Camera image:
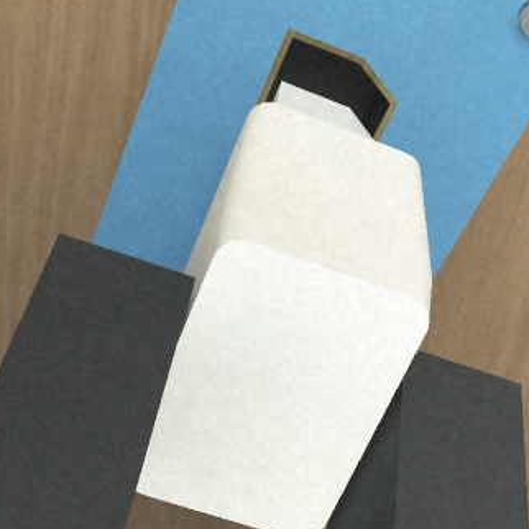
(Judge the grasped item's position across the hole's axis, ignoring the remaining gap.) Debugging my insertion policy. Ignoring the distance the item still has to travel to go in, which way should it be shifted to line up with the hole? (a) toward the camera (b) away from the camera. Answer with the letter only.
a
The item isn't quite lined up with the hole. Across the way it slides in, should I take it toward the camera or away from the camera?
toward
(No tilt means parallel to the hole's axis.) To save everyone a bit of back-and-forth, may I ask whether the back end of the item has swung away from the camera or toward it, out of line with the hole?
Toward
